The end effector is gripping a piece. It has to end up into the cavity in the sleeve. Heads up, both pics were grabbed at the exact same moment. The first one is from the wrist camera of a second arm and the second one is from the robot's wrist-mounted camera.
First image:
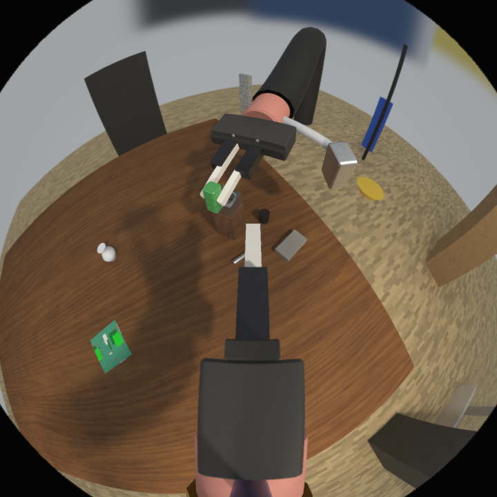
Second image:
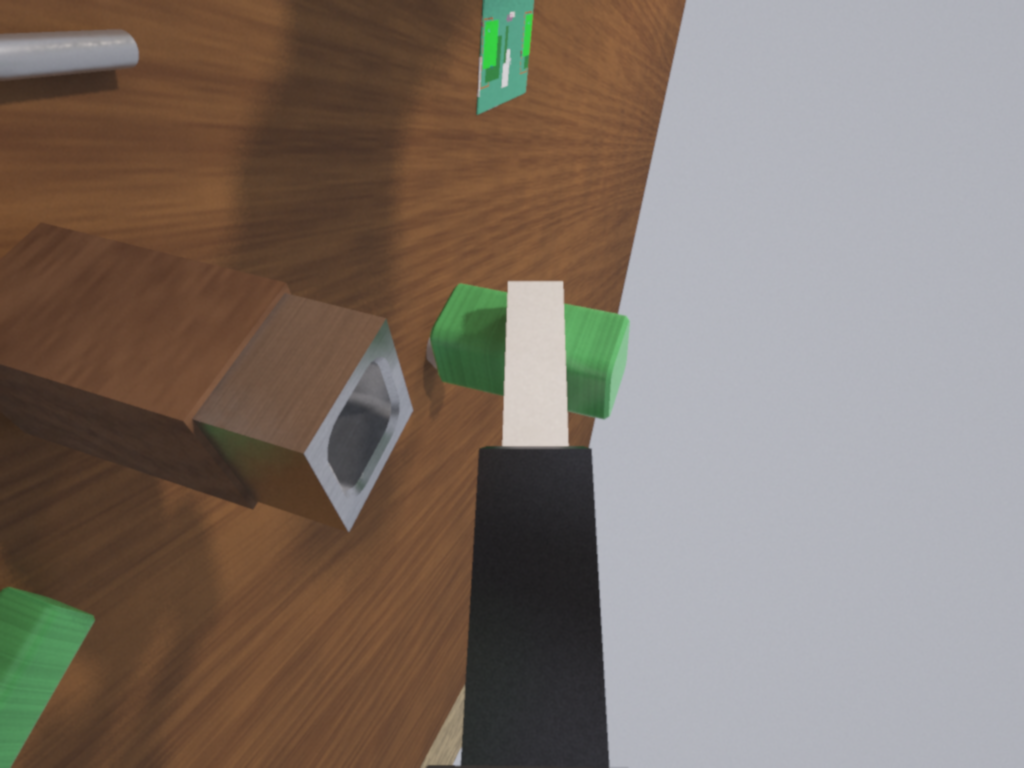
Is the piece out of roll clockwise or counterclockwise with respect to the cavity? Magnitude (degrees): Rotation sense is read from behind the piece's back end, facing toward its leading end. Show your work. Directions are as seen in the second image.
Across its leading end, its midline runs from (434, 359) to (462, 307)
Matched to the cavity, that would run from (434, 359) to (461, 306)
So it's rolled about 1° clockwise
Answer: clockwise, 1°
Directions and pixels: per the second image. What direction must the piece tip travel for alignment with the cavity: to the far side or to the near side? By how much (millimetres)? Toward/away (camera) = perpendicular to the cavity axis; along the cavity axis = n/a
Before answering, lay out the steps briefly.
The second image: leading end at (448, 332), cavity at (366, 428)
The first image: leading end at (215, 207), cavity at (225, 196)
Let g be the gap along the axis, d the offset away from the second image's camera, and s the offset downward in the second image
s ≈ -22.1 mm
In the second image it looks 9.7 mm out along the axis: 0.91 g + 0.4 d + 0.04 s = 9.7
In the first image it looks -14.6 mm across the axis (right is positive): -1.0 d + 0.08 s = -14.6
Solving: g = 6.0 mm, d = 12.8 mm
Answer: near side, 12.8 mm
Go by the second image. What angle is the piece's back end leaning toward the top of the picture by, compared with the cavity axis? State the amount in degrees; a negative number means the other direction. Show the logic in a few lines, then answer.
Leading end at (448, 332)
30 mm back along its center line: (592, 363)
If it were straight, that would be at (591, 368)
The difference has a component of 4.6 px toward the top of the picture
At about 5.19 px/mm, that's 4.6 / 5.19 = 0.9 mm
Its back end leans asin(0.9 / 30) = 2° that way, so its leading end points toward the bottom of the picture
Answer: 2
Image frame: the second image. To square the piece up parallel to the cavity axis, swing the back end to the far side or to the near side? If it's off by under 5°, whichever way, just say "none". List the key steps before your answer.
Leading end at (448, 332)
30 mm back along its center line: (592, 363)
If it were straight, that would be at (591, 368)
The difference has a component of 0.6 px to the near side
At about 0.82 px/mm, that's 0.6 / 0.82 = 0.7 mm
Its back end leans asin(0.7 / 30) = 1° that way, so its leading end points to the far side
Answer: none
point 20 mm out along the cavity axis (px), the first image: (224, 185)
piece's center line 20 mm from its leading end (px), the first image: (213, 196)
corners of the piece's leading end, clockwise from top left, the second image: (457, 281), (466, 331), (440, 381), (428, 334)
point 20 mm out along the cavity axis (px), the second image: (466, 457)
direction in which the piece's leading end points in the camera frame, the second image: [-0.94, -0.22, 0.25]
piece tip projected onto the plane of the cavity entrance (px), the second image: (422, 325)
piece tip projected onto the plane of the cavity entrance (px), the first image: (216, 210)
